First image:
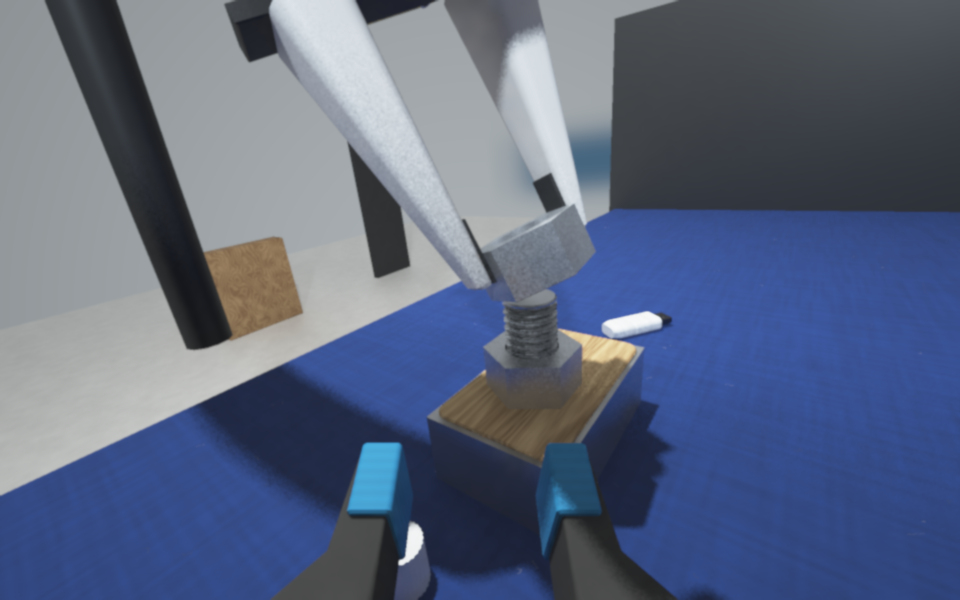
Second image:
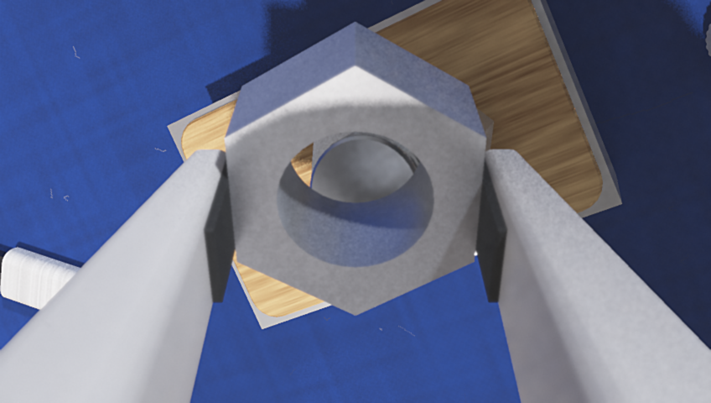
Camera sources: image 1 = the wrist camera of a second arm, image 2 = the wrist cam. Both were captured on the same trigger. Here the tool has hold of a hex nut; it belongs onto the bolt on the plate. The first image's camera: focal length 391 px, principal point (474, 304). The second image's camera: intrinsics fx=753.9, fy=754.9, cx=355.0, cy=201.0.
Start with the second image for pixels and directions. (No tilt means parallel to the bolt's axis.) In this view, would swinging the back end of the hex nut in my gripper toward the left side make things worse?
No
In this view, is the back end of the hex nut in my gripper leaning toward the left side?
No
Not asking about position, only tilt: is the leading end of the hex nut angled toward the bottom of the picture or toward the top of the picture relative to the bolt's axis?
up
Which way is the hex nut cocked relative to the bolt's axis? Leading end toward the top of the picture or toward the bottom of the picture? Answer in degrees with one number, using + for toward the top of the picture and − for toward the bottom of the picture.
17
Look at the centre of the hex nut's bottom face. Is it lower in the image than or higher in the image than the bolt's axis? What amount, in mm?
higher, 11.9 mm
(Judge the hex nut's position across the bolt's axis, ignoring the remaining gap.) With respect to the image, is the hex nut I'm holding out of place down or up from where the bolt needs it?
up
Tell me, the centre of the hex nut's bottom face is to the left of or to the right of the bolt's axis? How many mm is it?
right, 1.7 mm
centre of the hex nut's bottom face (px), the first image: (542, 277)
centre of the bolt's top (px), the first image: (529, 296)
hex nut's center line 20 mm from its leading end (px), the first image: (520, 231)
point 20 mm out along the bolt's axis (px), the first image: (527, 250)
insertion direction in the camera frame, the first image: [0.10, 0.93, 0.36]
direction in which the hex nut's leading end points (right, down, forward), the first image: [0.46, 0.86, 0.20]
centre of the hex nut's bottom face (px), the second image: (355, 143)
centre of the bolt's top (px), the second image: (363, 194)
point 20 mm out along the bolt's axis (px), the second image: (332, 220)
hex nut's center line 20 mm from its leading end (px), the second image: (355, 201)
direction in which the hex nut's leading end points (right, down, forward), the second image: [0.00, -0.51, 0.86]
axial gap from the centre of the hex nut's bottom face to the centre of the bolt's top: 11.6 mm
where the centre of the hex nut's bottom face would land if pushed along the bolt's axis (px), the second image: (372, 134)
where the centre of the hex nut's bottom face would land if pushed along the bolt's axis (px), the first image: (543, 304)
